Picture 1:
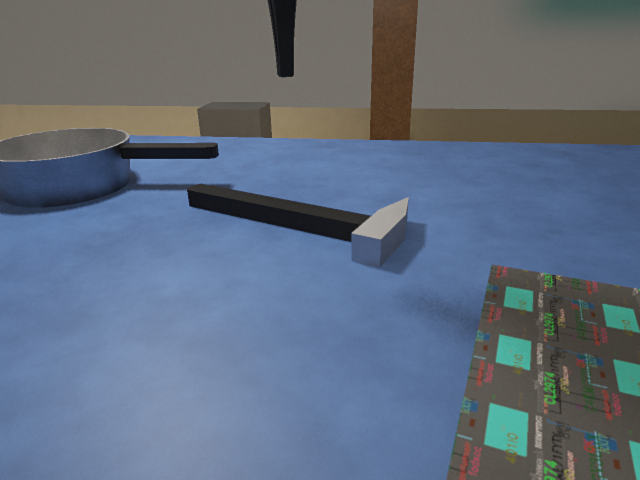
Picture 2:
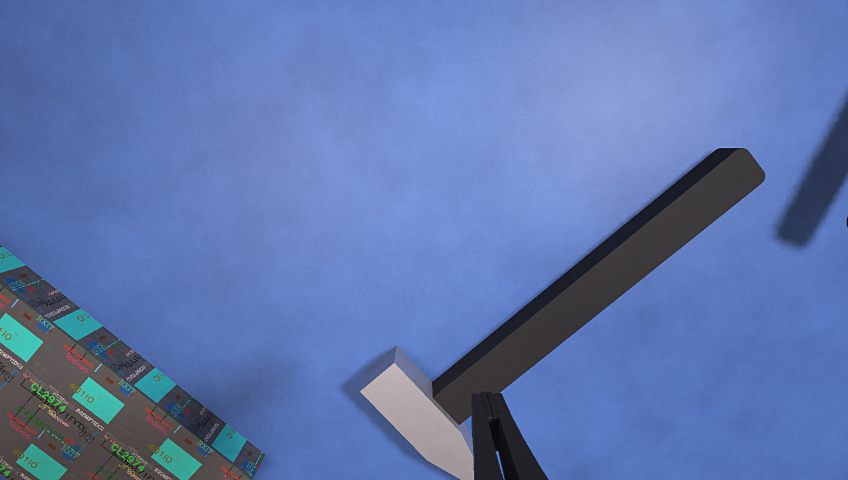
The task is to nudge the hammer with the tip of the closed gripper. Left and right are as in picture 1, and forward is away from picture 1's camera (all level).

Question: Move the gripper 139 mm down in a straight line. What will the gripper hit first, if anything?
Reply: Nothing
